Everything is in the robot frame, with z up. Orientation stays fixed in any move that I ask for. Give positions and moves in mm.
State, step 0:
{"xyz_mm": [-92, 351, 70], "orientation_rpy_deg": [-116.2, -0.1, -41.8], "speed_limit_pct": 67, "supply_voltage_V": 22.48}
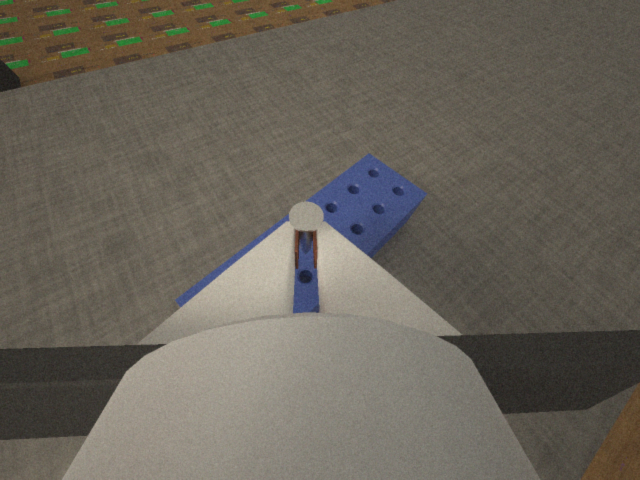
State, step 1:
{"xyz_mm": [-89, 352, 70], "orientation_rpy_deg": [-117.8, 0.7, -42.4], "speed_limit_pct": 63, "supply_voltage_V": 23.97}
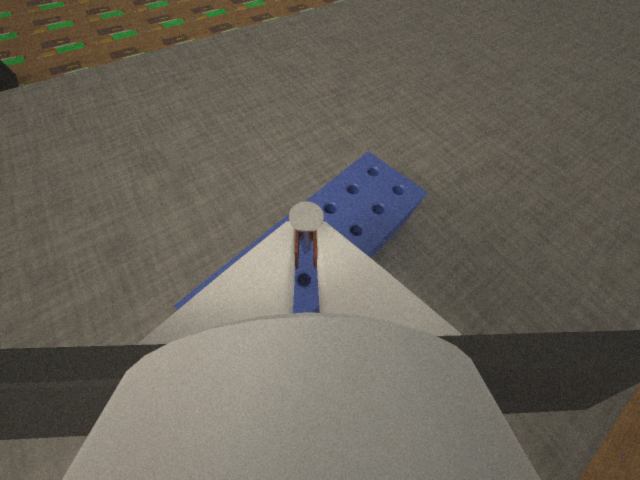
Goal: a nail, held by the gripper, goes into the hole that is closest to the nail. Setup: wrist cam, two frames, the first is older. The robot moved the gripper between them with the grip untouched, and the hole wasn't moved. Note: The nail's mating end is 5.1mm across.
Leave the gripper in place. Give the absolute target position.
[-89, 352, 70]

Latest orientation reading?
[-117.8, 0.7, -42.4]
